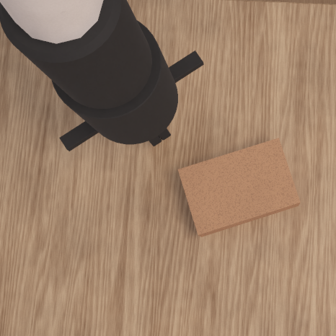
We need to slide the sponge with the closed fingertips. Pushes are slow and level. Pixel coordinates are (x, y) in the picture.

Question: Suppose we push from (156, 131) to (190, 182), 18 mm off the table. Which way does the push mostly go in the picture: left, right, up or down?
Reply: down

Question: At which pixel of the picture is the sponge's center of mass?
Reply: (239, 188)

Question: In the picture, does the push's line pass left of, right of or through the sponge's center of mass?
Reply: Left of it

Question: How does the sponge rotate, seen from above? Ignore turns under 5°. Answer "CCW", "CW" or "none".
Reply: CCW
